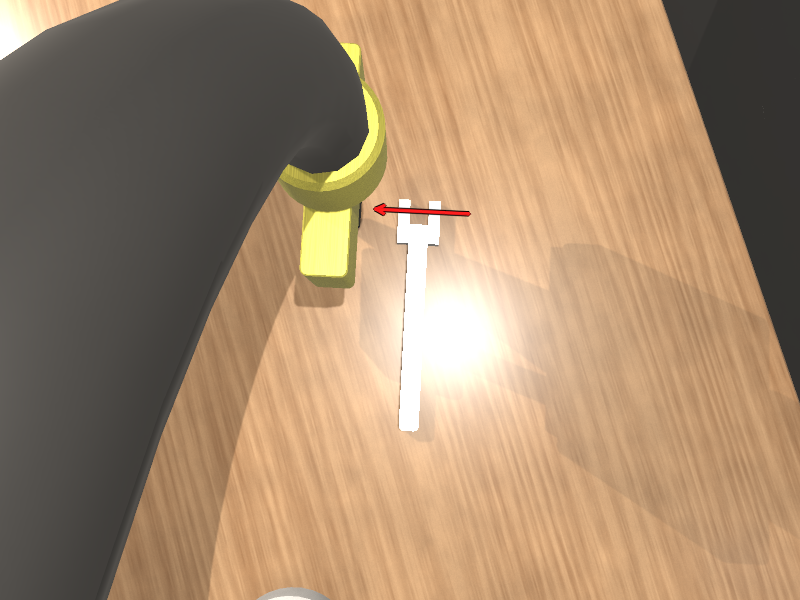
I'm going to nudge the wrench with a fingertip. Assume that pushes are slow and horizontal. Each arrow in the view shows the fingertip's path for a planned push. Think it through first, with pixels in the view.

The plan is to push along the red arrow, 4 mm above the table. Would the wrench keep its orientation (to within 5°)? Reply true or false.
Center of mass: [414, 303]
Path: [468, 213] to [375, 209]
Looking along the push, its line passes 68 mm right of the center of mass.
Pushing on the right turns it counterclockwise.
Answer: false
